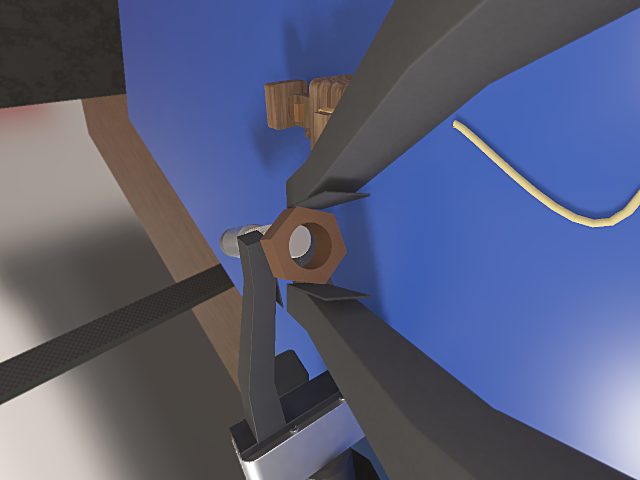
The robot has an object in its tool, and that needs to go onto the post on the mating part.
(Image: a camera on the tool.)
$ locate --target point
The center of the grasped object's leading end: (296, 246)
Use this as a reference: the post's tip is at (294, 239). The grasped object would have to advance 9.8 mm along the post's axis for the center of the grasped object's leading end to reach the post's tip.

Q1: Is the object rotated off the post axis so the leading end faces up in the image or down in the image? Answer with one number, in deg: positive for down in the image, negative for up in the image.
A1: 0
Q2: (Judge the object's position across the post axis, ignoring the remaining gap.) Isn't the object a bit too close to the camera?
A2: Yes
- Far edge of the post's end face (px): (310, 238)
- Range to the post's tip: 14.4 cm
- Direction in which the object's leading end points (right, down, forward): [-0.44, 0.02, 0.90]
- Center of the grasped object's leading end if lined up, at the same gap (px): (304, 238)
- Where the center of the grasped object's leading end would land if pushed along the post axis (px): (287, 246)
